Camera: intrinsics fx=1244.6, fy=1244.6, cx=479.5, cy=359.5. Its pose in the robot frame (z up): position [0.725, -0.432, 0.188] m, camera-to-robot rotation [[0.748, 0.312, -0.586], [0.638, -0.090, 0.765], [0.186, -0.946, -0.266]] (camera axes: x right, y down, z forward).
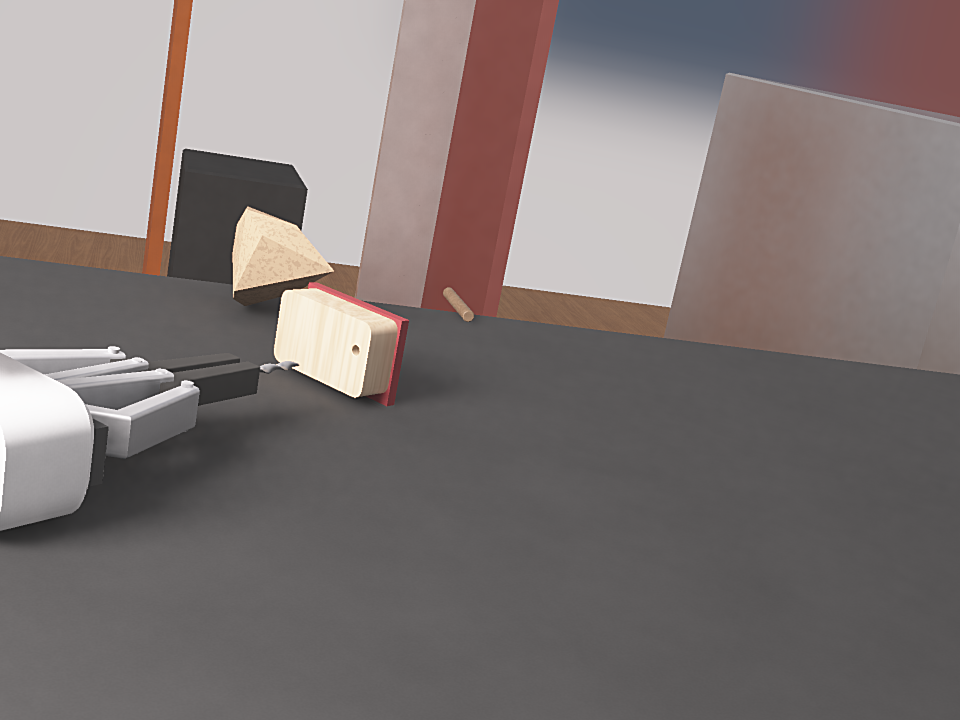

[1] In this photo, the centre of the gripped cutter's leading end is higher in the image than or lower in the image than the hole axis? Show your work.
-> Leading end at (295, 364), hole at (355, 350)
Gap along the axis ≈ 37.1 mm
Pushed straight in, it lands at (355, 357)
Its miss has a component of 6.5 px down in the image
Scale that way ≈ 2.14 px/mm
Offset = 6.5 / 2.14 = 3.0 mm
=> Lower
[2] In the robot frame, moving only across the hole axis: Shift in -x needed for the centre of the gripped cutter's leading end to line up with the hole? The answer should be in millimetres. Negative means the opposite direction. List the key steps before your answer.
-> Move down in the image ≈ -3.0 mm, along [0.39, 0.00, -0.92]
Move away from the camera ≈ -0.4 mm, along [-0.92, 0.00, -0.39]
x: -3.0 × 0.39 + -0.4 × -0.92 = -0.8 mm
=> 0.8
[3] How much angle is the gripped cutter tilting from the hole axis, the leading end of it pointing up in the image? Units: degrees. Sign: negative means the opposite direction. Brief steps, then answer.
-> Leading end at (295, 364)
10 mm back along its center line: (279, 366)
If it were straight, that would be at (278, 366)
The difference has a component of 0.6 px down in the image
At about 2.28 px/mm, that's 0.6 / 2.28 = 0.3 mm
Its rear end leans asin(0.3 / 10) = 2° that way, so its leading end points up in the image
=> 2
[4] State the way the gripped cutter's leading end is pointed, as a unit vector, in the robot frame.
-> [-0.06, 1.00, 0.00]
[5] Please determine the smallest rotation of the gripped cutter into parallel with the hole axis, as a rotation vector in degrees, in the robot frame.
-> [0, 0, -4]
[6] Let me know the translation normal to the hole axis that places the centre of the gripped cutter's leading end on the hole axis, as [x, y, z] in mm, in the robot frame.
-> [-0.8, 0.0, 3.0]
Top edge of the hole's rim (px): (354, 345)
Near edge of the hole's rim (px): (359, 350)
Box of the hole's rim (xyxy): [351, 345, 359, 355]
